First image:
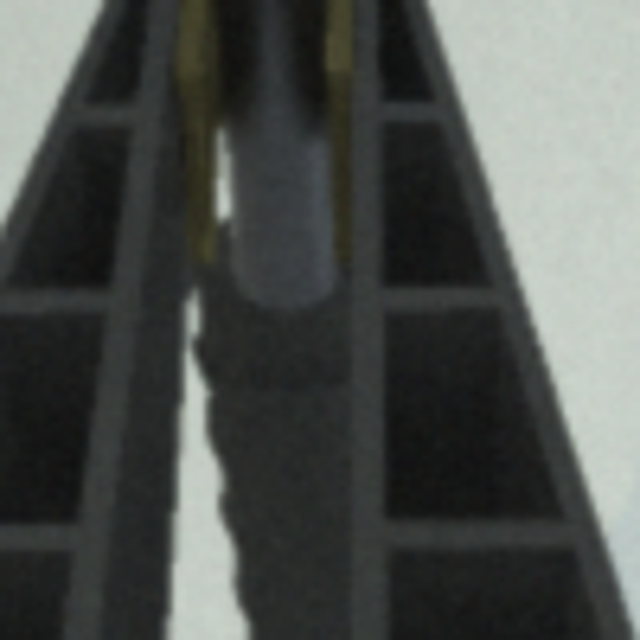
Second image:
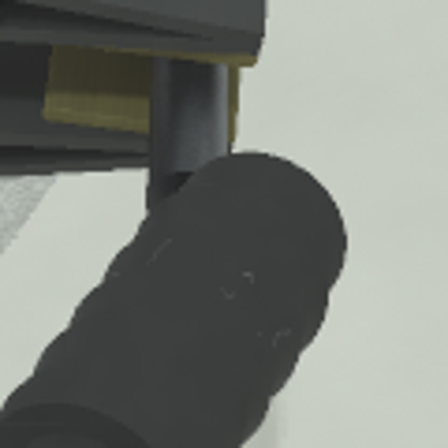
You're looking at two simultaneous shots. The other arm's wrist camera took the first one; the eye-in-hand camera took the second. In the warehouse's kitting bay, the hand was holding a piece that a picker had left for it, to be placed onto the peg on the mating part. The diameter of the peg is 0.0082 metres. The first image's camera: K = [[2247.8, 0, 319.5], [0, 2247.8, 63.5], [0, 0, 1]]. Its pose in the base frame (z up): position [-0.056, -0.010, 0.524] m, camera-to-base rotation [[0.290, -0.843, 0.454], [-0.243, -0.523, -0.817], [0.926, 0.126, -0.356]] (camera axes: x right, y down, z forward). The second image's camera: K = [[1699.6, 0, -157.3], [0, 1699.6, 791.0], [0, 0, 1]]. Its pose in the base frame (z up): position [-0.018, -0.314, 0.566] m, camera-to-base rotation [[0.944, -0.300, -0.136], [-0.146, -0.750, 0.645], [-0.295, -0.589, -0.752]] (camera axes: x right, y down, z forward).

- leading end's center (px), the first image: [296, 237]
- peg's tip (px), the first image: [286, 269]
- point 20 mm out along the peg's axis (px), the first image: [295, 428]
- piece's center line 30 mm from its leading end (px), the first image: [345, 553]
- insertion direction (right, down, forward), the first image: [-0.03, -0.73, -0.68]
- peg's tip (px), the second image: [186, 203]
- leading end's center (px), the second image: [258, 235]
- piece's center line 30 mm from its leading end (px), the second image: [139, 408]
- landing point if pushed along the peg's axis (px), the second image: [258, 206]
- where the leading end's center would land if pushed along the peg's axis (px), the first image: [295, 203]

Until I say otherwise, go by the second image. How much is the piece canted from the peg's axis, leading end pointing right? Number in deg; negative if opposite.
21

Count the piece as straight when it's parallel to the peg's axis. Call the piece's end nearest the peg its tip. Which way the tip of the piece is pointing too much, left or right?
It points too much to the right.

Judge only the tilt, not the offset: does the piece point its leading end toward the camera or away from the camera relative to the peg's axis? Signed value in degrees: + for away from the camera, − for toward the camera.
12

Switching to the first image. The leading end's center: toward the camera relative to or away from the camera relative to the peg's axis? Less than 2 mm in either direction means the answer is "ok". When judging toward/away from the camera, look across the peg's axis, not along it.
away

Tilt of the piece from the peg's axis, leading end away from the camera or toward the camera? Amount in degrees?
away, 24°
